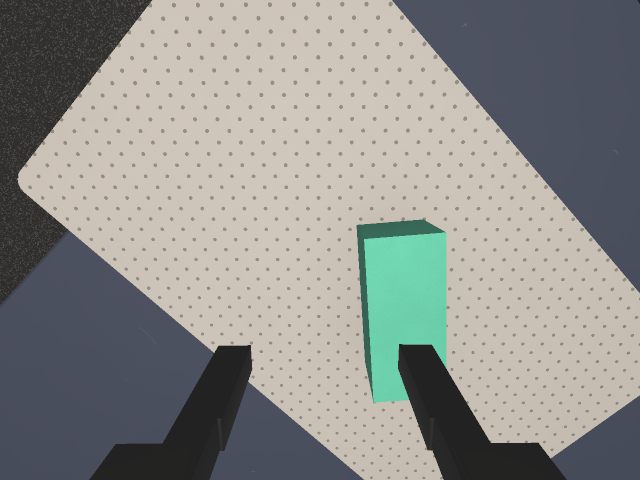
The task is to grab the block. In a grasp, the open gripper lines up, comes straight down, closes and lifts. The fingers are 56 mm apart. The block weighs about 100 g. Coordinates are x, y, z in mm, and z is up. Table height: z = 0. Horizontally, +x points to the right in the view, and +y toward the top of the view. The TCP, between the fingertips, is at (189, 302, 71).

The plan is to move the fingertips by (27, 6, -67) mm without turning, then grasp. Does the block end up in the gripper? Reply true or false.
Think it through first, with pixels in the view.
Open fingertips: (322, 282) and (421, 281)
Their height above the table: 4 mm
Way in: a finger hits the block at (446, 295).
Answer: false

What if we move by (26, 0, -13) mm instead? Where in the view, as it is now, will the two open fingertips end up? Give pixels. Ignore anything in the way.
(320, 340) and (454, 339)

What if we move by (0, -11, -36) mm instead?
(267, 336) and (381, 335)

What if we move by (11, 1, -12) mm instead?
(282, 339) and (417, 339)
